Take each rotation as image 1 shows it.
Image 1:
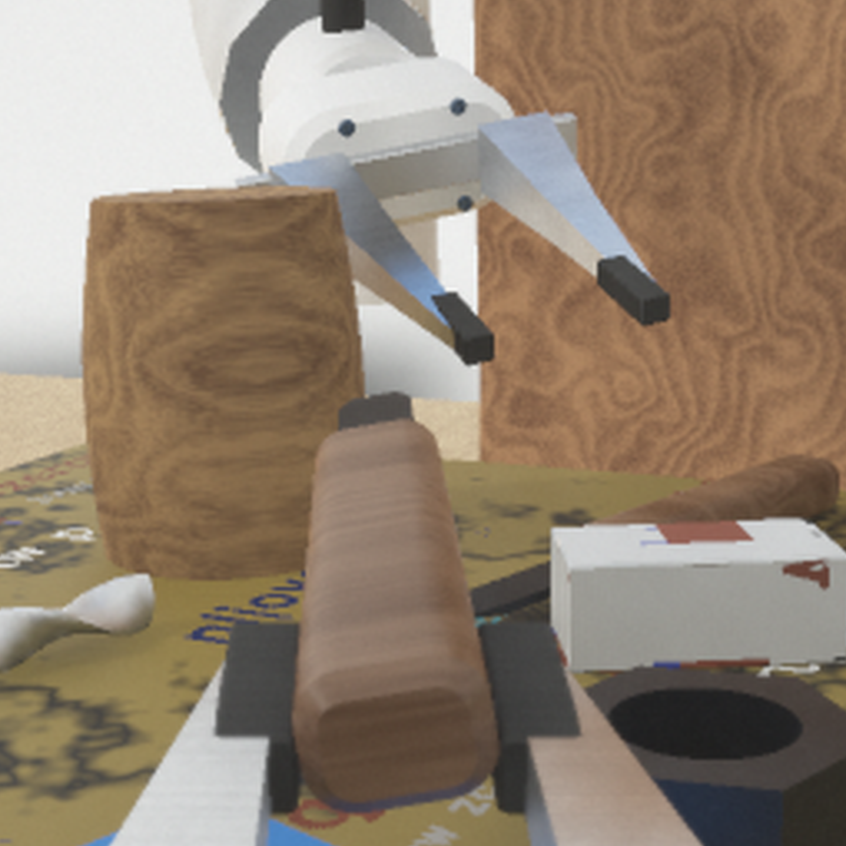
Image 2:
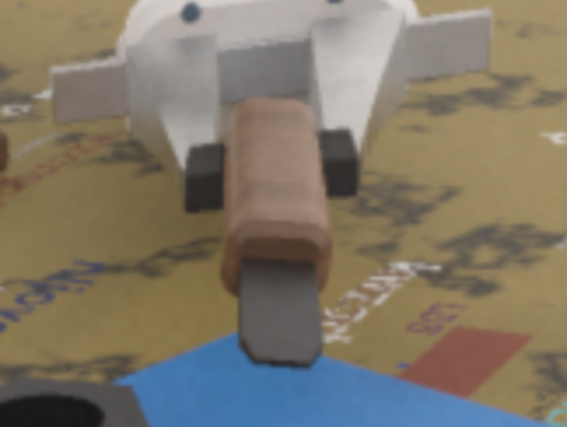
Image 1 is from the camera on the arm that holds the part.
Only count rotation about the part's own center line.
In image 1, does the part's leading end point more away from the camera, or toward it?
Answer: away
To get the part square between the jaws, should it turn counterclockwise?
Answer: no
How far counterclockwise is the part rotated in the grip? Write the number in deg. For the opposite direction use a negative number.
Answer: 10
